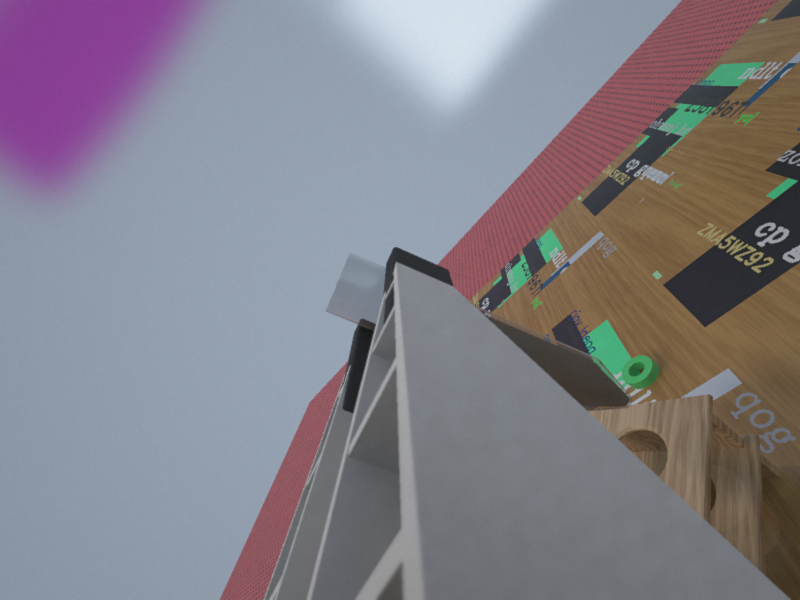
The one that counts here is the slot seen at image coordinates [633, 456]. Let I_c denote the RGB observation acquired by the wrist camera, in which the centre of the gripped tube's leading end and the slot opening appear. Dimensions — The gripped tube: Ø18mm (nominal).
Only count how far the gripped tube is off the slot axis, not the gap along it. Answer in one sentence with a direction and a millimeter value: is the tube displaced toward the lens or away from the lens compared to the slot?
It is displaced 2.8 mm toward the lens.

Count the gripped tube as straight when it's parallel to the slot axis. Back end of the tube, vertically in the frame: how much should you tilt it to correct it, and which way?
14.1°, up

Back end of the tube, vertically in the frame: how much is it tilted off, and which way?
14.1°, down

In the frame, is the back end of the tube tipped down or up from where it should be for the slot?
down

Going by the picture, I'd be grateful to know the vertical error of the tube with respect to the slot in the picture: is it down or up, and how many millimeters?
Up, 12.7 mm

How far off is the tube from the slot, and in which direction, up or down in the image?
12.7 mm up

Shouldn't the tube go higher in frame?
No
